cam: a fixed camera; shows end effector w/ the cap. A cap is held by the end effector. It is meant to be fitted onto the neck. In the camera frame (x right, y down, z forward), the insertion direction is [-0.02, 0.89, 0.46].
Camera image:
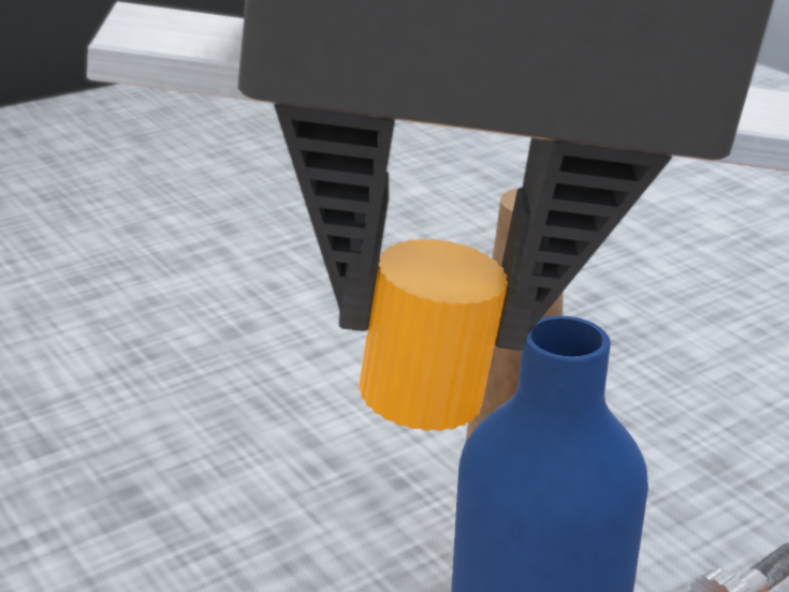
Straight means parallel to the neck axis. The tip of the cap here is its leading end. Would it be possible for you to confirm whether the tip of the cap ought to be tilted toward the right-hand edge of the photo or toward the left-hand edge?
It ought to be tilted toward the right-hand edge.
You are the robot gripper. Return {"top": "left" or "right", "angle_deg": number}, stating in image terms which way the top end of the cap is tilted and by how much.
{"top": "right", "angle_deg": 6.7}
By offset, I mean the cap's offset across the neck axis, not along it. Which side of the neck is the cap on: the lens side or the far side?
the lens side
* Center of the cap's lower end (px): (420, 393)
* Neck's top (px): (566, 337)
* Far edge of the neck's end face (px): (566, 315)
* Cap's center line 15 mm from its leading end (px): (433, 324)
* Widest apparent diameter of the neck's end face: 88 px
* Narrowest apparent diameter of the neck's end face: 45 px
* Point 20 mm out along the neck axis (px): (575, 249)
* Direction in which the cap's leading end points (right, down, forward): [-0.14, 0.88, 0.46]
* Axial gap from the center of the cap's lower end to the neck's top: 4 mm
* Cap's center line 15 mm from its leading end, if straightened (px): (423, 323)
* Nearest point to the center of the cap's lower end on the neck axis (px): (568, 320)
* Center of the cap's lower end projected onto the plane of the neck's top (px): (419, 411)
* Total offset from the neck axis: 41 mm
